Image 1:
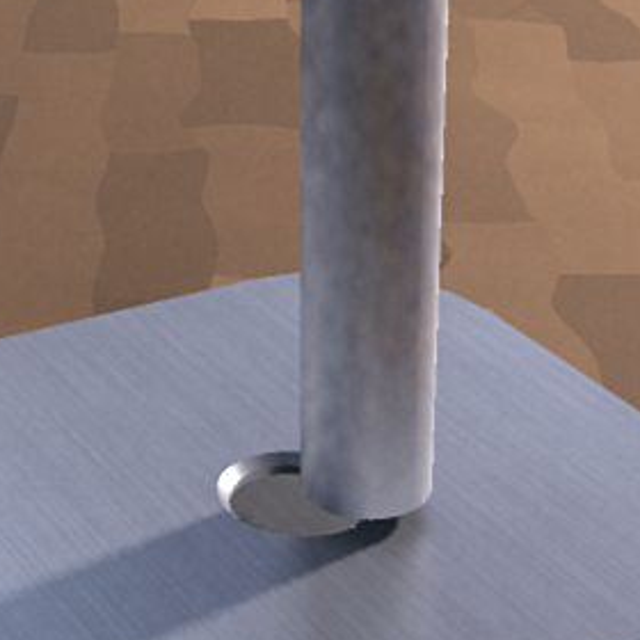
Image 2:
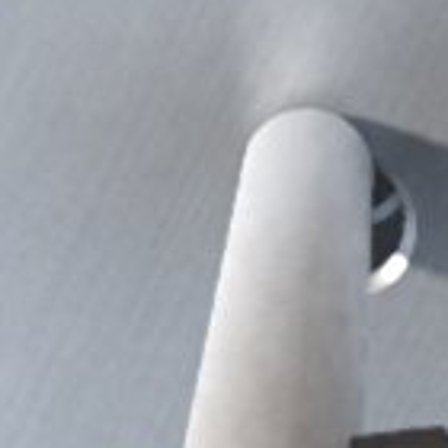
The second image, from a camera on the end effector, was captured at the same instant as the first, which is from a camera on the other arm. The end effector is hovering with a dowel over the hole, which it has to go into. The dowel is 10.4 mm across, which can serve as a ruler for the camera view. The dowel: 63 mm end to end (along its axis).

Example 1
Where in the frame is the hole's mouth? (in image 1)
(297, 492)
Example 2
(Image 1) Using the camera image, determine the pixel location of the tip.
(365, 485)
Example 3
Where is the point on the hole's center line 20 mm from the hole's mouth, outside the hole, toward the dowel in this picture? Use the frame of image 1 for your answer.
(312, 270)
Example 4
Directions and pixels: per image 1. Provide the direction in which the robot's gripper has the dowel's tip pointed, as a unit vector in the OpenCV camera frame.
[0.05, 0.88, 0.46]
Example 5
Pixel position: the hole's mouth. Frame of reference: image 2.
(337, 223)
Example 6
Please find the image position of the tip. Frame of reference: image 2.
(308, 170)
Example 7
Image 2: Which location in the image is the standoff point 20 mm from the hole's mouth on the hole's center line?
(325, 327)
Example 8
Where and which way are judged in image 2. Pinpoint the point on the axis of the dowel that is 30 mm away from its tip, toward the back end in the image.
(285, 356)
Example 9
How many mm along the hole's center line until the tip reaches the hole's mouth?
1.4 mm
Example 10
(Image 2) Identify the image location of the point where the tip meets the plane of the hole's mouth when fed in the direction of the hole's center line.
(309, 164)
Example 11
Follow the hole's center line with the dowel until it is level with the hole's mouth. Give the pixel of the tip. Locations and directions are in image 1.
(364, 499)
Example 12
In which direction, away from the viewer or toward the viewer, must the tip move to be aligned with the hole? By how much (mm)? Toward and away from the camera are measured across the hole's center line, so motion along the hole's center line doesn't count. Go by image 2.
away, 4.5 mm
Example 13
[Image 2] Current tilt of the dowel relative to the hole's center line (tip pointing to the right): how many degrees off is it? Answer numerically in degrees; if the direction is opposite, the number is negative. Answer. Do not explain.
-1.3
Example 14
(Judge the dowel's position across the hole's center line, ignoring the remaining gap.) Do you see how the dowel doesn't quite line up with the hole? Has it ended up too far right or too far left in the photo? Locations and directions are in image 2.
It's ended up too far left.
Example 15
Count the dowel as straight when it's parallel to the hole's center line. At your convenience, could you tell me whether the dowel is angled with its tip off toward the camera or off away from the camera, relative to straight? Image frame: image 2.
Toward
